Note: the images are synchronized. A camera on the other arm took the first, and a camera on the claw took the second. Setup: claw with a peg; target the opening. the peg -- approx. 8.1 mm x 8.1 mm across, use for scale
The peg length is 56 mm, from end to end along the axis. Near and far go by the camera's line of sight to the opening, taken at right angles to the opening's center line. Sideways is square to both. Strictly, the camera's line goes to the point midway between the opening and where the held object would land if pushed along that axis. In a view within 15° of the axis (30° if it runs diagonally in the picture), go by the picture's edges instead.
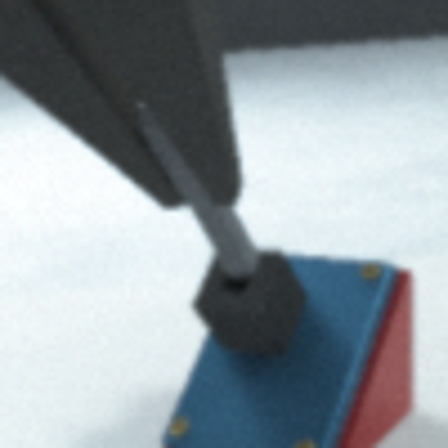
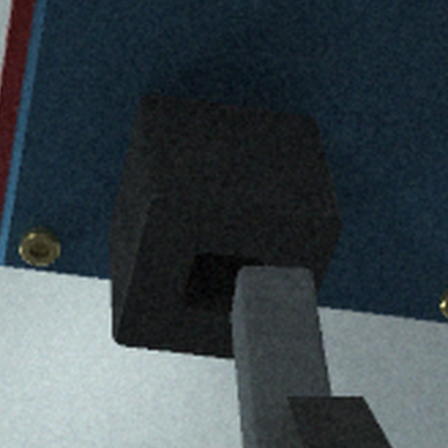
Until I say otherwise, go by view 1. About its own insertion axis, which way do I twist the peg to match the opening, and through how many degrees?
Clockwise, through 8 degrees.
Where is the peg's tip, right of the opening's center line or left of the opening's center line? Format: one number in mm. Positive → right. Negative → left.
4.1
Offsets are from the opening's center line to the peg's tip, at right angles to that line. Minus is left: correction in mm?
-4.1 mm
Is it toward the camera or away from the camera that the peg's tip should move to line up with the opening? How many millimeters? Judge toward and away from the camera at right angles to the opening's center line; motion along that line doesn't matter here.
Away, 7.6 mm
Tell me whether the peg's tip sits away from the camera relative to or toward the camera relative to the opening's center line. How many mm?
Toward, 7.6 mm
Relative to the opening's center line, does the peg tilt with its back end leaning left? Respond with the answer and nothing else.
No
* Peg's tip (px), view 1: [244, 263]
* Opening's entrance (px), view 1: [236, 279]
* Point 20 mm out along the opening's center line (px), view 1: [208, 236]
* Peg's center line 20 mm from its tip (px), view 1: [216, 215]
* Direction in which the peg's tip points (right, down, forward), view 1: [0.33, 0.47, 0.82]
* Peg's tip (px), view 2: [270, 294]
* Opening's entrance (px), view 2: [223, 286]
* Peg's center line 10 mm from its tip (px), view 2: [278, 353]
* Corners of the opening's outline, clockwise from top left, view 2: [196, 252], [269, 262], [249, 318], [179, 309]
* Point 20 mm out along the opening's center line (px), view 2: [238, 398]
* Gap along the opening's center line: 11.4 mm
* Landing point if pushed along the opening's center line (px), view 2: [259, 233]
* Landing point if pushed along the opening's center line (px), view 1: [258, 287]
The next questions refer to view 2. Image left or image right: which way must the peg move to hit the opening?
Image left
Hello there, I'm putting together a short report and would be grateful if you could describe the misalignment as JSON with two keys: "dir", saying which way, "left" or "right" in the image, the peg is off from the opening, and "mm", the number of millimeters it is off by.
{"dir": "right", "mm": 5.1}
